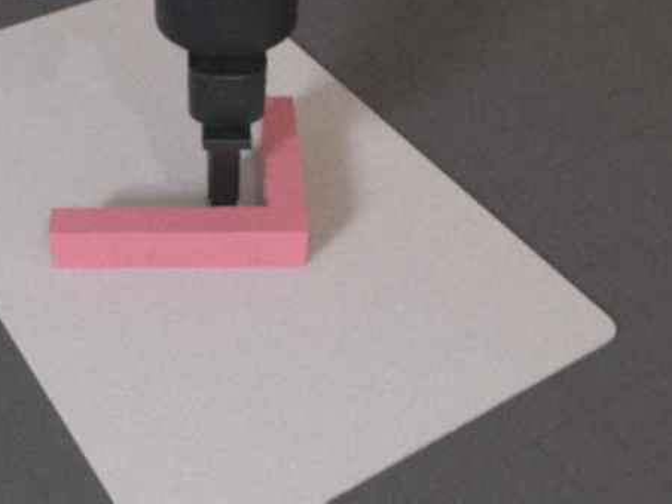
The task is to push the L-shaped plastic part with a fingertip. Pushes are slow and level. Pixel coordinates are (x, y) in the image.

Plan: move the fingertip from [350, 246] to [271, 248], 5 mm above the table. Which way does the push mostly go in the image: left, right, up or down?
left

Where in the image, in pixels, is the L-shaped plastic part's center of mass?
[222, 206]

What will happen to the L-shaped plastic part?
It slides, and turns clockwise by about 10° (seen from above).
